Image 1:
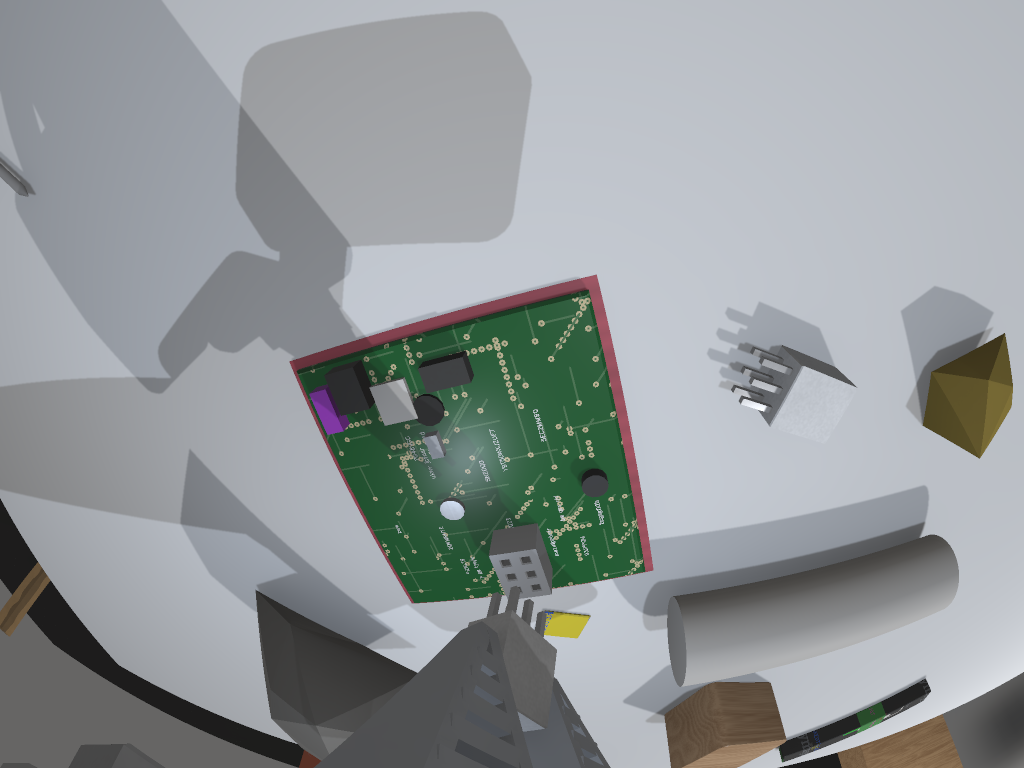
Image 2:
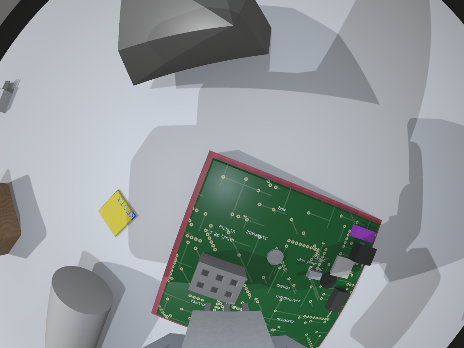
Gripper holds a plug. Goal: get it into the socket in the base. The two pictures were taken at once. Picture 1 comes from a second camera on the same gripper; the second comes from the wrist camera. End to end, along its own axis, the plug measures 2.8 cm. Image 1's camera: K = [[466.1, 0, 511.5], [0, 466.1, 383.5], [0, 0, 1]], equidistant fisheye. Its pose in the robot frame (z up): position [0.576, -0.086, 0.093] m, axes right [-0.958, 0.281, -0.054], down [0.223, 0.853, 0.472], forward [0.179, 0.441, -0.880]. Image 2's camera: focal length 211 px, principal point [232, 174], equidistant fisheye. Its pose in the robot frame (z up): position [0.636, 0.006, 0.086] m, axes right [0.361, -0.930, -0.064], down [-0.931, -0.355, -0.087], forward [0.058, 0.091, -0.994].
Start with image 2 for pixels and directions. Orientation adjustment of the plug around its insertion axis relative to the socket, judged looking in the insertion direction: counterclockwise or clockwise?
clockwise
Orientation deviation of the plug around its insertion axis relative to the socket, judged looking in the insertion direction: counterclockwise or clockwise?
counterclockwise
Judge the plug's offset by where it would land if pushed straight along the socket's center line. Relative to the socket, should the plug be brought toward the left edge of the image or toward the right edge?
It should be brought toward the left edge.
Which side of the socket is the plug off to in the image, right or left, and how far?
Right, 3.1 mm
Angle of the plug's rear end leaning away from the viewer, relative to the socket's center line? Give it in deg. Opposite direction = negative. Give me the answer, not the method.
-5
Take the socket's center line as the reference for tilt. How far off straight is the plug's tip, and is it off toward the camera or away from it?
5°, away from the camera
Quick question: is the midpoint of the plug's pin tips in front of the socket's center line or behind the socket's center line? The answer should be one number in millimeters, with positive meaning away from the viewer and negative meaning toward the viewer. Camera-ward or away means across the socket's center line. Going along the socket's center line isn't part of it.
2.8
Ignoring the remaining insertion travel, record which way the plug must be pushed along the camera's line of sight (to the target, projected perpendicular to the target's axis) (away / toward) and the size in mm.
Toward, 2.8 mm
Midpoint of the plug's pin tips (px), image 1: [519, 604]
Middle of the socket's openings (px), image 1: [521, 576]
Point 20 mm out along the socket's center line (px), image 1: [514, 639]
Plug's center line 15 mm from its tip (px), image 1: [509, 660]
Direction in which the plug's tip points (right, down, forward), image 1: [0.16, -0.43, 0.89]
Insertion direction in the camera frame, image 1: [0.08, -0.38, 0.92]
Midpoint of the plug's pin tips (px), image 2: [226, 312]
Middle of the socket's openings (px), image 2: [217, 284]
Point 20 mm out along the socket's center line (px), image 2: [214, 318]
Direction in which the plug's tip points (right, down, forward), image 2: [-0.03, 0.14, 0.99]
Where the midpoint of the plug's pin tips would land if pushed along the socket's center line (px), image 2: [226, 291]
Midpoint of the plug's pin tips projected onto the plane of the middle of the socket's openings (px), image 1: [523, 564]
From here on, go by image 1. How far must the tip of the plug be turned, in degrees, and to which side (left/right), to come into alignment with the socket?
4 degrees, left
